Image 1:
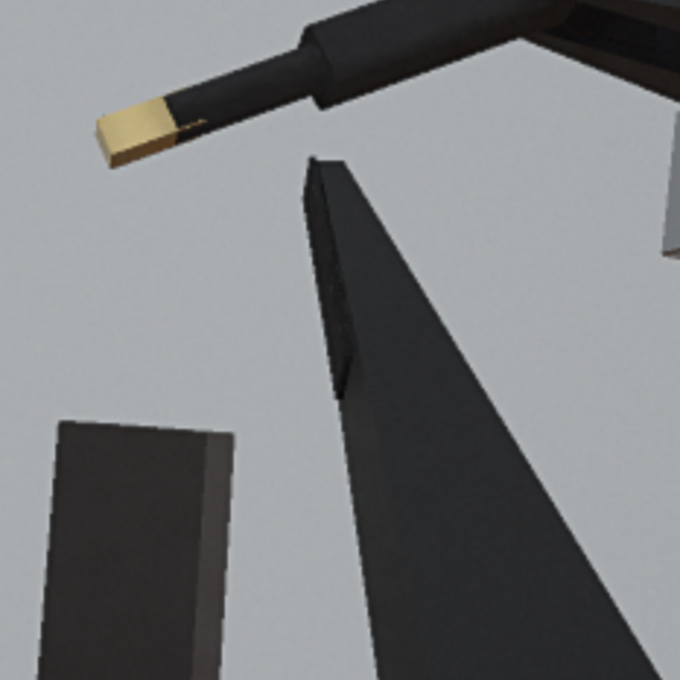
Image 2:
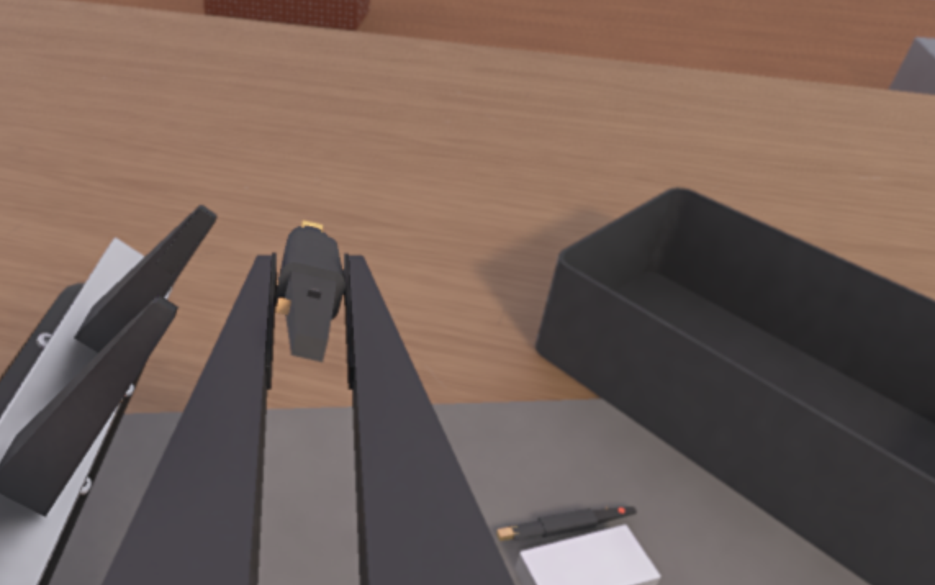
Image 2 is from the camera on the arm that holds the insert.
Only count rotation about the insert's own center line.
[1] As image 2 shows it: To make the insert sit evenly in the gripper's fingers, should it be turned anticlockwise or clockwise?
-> anticlockwise
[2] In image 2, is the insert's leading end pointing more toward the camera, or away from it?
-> away
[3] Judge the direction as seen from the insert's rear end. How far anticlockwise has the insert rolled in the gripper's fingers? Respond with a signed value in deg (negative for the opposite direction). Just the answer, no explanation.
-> -13.3
